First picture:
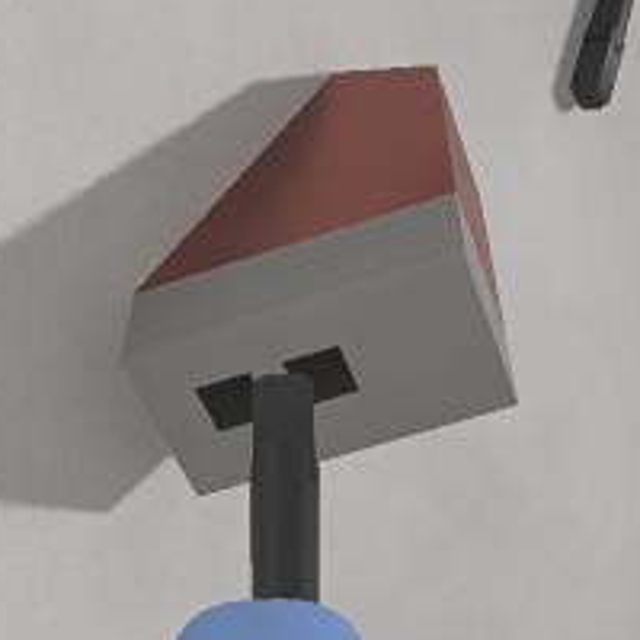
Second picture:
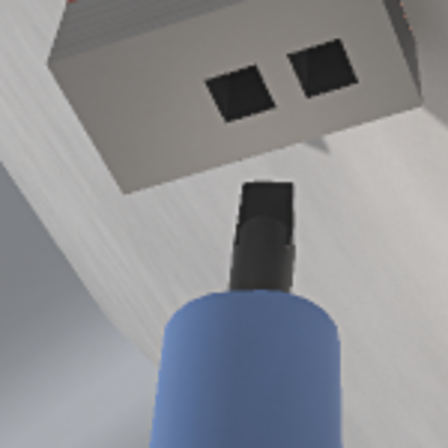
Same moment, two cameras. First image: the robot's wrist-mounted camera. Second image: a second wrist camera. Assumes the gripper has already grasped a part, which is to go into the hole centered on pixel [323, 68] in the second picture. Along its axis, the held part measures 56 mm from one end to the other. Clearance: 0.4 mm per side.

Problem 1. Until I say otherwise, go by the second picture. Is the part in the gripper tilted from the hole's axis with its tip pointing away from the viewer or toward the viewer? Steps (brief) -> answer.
Tip at [270, 194]
10 mm back along its center line: [264, 245]
If it were straight, that would be at [267, 255]
The difference has a component of 9.4 px toward the viewer
At about 7.54 px/mm, that's 9.4 / 7.54 = 1.2 mm
Its back end leans asin(1.2 / 10) = 7° that way, so its tip points away from the viewer
Final answer: away
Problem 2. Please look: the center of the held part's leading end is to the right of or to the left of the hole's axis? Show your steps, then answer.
Tip at [270, 194], hole at [323, 68]
Gap along the axis ≈ 10.0 mm
Pushed straight in, it lands at [273, 140]
Its miss has a component of 48.4 px to the left
Scale that way ≈ 8.98 px/mm
Offset = 48.4 / 8.98 = 5.4 mm
Final answer: left
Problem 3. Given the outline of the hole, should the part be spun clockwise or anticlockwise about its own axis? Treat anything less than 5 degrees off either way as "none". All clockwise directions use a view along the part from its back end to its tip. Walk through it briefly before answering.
Across its tip, its midline runs from [255, 194] to [285, 194]
Matched to the hole, that would run from [256, 198] to [284, 190]
So it's rolled about 20° clockwise
Final answer: anticlockwise
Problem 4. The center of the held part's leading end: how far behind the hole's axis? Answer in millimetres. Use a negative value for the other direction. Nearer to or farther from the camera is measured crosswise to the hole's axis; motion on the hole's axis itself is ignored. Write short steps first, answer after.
The second picture: tip at [270, 194], hole at [323, 68]
The first picture: tip at [283, 386], hole at [233, 402]
Let g be the gap along the axis, d the offset away from the second picture's camera, and s the offset to the right in the second picture
s ≈ -5.4 mm
In the second picture it looks 13.4 mm out along the axis: 0.54 g + 0.84 d + 0.03 s = 13.4
In the first picture it looks -1.9 mm out along the axis: 0.61 g - 0.79 d + 0.07 s = -1.9
Solving: g = 10.0 mm, d = 9.7 mm
Final answer: +9.7
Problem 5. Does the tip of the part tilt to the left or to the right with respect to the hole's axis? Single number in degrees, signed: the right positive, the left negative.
+2
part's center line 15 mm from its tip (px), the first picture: [284, 507]
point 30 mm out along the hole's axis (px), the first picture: [216, 613]
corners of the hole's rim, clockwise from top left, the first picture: [194, 388], [249, 372], [272, 416], [218, 432]
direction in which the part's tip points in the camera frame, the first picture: [-0.07, -0.73, 0.68]
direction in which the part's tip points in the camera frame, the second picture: [-0.03, -0.49, 0.87]
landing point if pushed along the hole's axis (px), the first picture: [286, 326]
